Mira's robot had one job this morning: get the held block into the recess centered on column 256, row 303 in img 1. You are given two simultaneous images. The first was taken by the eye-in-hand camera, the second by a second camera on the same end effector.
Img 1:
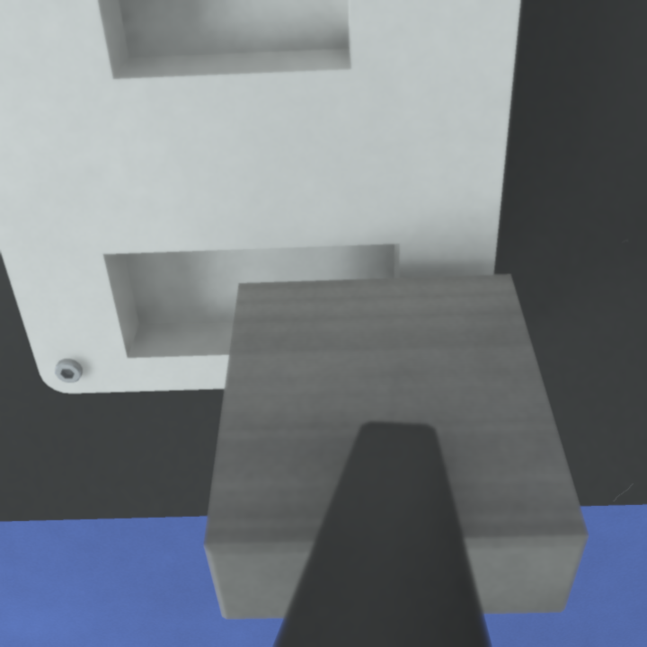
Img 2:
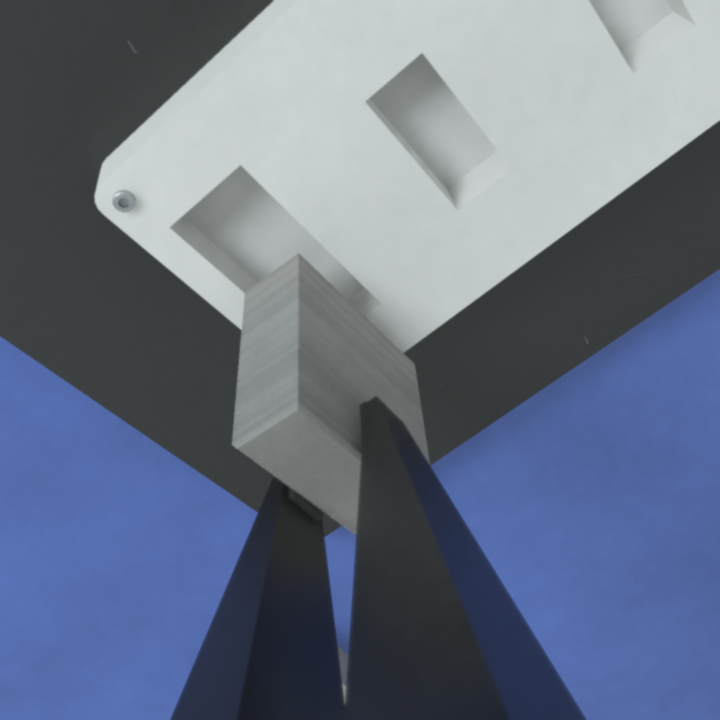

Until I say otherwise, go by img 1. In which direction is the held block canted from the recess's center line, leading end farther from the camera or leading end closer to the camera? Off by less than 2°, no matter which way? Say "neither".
Closer
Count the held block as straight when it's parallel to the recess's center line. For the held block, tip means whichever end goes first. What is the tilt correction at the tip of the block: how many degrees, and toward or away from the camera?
7° away from the camera
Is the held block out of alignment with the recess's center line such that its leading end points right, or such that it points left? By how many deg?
0°
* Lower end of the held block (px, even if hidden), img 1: (373, 314)
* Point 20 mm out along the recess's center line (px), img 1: (246, 379)
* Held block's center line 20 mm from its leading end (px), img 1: (380, 404)
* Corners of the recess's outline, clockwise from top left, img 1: (102, 254), (399, 243), (398, 349), (127, 358)
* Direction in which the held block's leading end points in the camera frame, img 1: [0.00, -0.66, 0.75]
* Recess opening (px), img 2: (280, 267)
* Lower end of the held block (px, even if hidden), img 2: (333, 327)
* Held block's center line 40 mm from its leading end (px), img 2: (338, 453)
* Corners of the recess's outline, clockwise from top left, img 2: (169, 227), (240, 164), (381, 303), (314, 354)
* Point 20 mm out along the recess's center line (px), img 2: (287, 317)
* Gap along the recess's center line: 2.4 mm
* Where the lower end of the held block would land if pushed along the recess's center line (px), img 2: (332, 321)
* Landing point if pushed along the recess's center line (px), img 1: (372, 306)
